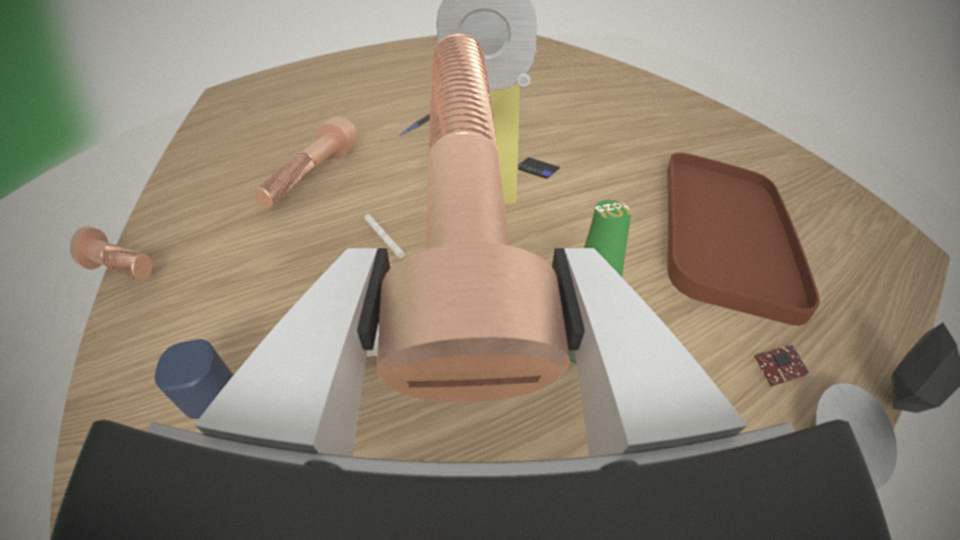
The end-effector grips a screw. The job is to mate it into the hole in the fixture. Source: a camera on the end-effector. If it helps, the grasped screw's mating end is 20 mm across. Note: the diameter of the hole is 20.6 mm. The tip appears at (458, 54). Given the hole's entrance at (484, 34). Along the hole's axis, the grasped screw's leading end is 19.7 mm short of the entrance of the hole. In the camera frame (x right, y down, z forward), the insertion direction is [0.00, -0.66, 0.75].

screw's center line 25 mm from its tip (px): (460, 87)
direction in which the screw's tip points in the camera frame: [-0.04, -0.85, 0.53]
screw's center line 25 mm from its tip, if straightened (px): (456, 69)
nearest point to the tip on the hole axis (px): (485, 41)
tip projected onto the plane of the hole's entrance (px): (459, 45)
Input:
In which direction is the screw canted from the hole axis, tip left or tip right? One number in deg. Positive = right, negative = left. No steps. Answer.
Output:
-2
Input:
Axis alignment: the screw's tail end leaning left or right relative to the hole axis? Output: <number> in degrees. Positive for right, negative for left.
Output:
2
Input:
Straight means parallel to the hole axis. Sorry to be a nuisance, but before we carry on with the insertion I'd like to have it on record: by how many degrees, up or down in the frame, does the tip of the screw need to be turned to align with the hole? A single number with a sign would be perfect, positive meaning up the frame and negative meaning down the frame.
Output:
-16°
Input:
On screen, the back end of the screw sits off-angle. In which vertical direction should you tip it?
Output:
Up
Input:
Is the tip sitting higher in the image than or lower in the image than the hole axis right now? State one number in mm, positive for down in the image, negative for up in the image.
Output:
5.4
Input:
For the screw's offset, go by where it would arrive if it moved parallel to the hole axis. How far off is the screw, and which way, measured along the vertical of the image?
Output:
5.4 mm toward the bottom
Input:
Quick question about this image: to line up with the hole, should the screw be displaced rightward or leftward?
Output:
It should be displaced rightward.
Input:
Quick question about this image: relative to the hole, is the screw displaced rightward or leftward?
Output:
It's displaced leftward.
